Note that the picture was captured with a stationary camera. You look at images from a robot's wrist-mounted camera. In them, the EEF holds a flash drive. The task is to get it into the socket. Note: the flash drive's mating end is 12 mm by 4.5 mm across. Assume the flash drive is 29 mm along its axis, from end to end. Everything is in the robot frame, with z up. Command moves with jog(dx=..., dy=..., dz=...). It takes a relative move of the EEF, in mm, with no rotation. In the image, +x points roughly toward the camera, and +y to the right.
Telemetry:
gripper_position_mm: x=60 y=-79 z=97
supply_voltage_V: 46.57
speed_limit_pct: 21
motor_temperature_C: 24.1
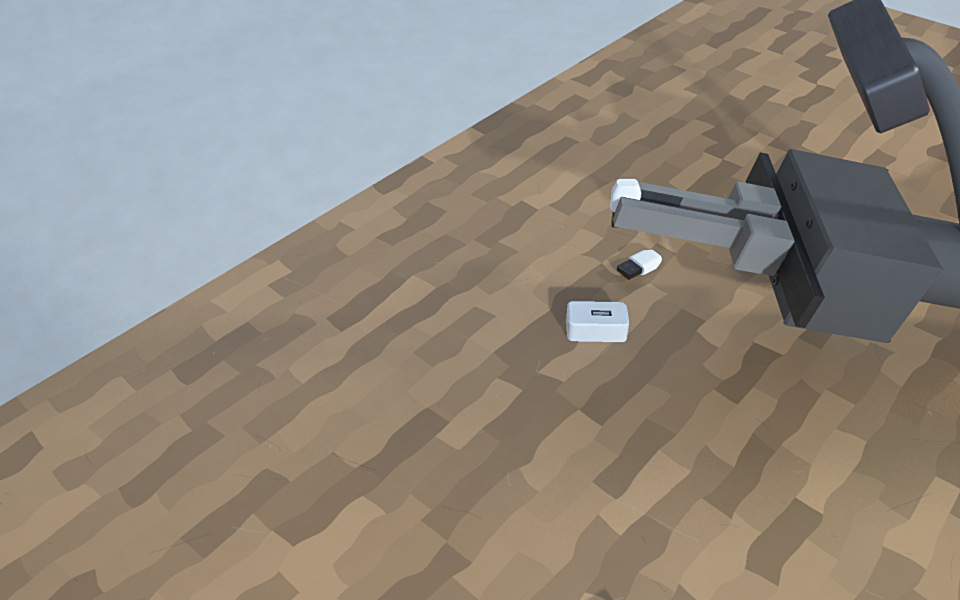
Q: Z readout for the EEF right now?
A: 97
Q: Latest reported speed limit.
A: 21%
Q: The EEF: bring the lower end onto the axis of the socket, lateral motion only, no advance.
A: jog(dx=0, dy=-5, dz=0)
